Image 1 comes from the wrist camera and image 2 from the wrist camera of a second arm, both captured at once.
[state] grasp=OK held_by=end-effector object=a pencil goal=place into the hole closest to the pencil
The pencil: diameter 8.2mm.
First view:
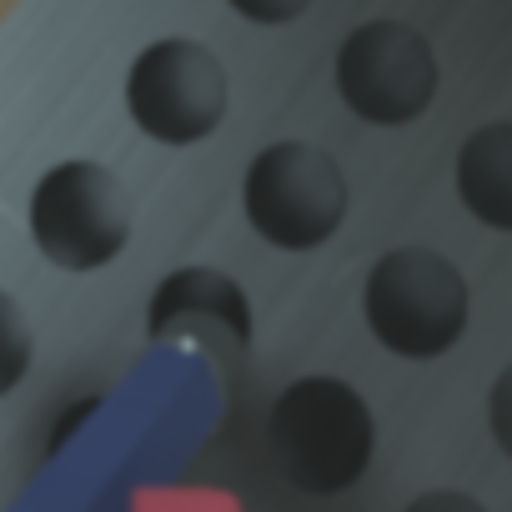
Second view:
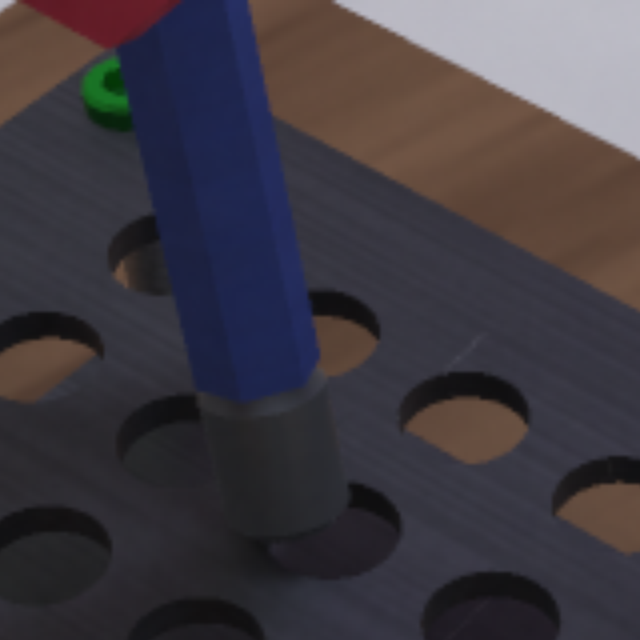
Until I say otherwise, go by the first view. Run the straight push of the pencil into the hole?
No. Swing the pencil's back end 17.1 deg right and 5.9 deg up in the image, pivoting on its leading end. Shift the pencil 2.7 mm up in the image. Then guide it straight in.
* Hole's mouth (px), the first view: (199, 322)
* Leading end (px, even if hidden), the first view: (202, 359)
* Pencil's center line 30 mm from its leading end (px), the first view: (106, 482)
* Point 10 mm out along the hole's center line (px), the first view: (208, 342)
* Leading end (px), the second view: (290, 519)
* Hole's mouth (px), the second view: (333, 529)
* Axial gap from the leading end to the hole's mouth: 1.1 mm
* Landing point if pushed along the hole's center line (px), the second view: (292, 532)
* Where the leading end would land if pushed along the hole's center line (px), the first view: (201, 356)
